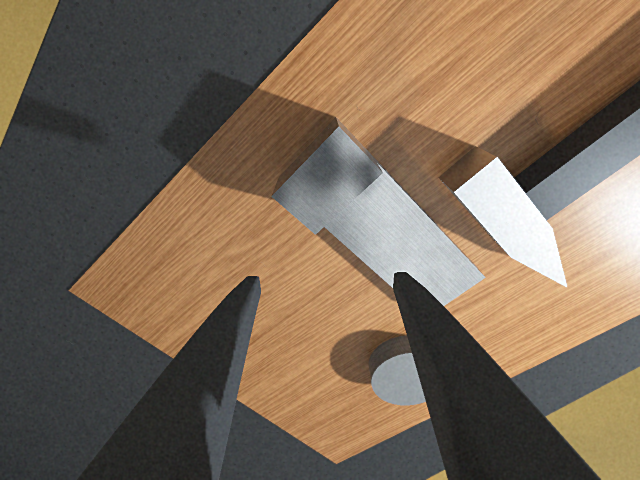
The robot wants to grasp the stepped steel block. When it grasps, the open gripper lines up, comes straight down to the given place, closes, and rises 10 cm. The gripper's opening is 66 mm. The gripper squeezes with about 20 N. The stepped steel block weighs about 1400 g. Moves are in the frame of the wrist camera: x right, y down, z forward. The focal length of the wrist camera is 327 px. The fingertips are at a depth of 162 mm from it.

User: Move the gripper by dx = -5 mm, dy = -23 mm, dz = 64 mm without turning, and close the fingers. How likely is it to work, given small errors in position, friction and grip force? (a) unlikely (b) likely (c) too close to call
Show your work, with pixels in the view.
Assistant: Open fingertips: [270, 239] and [366, 236]
Their height above the table: 20 mm
Way in: clear.
Between the pads: nothing. They close 5 mm short of it.
Answer: a

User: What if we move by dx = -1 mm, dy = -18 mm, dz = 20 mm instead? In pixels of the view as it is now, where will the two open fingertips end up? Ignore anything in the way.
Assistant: [265, 247] and [384, 244]

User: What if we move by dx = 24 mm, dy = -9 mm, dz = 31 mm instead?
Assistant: [311, 262] and [423, 259]
